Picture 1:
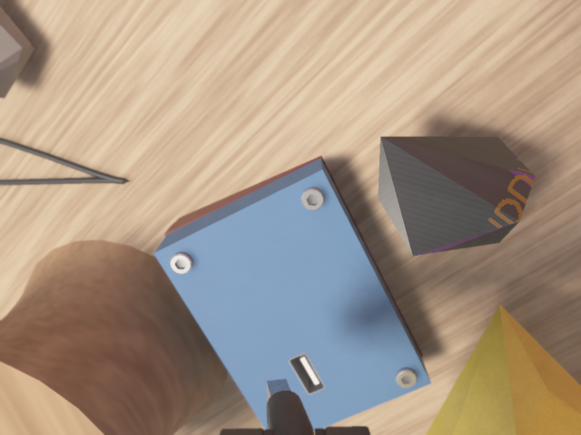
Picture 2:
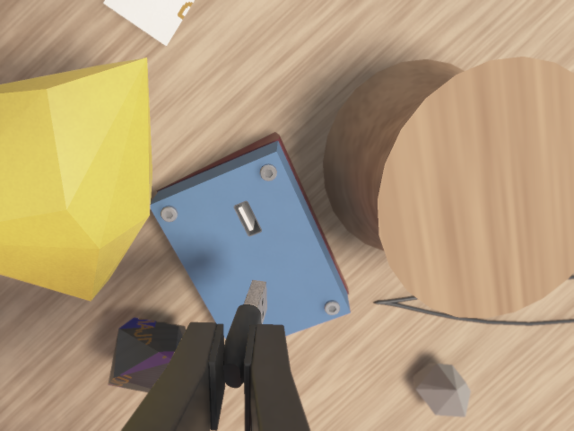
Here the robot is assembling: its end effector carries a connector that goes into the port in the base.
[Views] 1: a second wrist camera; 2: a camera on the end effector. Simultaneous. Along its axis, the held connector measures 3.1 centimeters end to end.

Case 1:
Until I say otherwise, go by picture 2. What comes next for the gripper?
Tilt the connector's tail end 8 deg right and 15 deg towards the camera, pivoting on its tip. Turn it 25 deg counterclockwise, as seen from its tail end. Move the connector 8 mm left and 11 mm towards the camera. Then push it straight in.
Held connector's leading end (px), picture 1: x=277, y=405
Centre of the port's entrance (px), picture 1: x=306, y=374
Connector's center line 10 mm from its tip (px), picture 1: x=283, y=425
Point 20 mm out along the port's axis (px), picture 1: x=307, y=421
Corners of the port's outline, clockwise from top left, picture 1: x=289, y=360, x=304, y=353, x=324, y=387, x=309, y=393
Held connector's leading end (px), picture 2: x=260, y=294
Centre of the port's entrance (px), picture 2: x=247, y=218
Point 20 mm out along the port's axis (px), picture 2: x=242, y=243
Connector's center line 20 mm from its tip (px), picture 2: x=243, y=343
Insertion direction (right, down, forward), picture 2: [0.02, -0.39, 0.92]
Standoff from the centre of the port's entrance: 30 mm
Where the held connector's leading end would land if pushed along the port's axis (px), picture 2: x=265, y=250
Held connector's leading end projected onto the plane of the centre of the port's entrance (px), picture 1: x=282, y=335
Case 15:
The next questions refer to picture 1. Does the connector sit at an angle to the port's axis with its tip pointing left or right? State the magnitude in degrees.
9 deg left
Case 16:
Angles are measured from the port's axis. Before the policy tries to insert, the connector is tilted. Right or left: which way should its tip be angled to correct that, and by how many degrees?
Right, 9 degrees
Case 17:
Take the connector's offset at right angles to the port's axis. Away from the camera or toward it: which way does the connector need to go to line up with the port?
away
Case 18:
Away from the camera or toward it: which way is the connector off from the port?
toward
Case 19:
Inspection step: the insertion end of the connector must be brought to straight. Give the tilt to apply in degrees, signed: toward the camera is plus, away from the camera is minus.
15°
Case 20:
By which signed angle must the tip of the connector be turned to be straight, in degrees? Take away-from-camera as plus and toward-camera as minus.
-15°
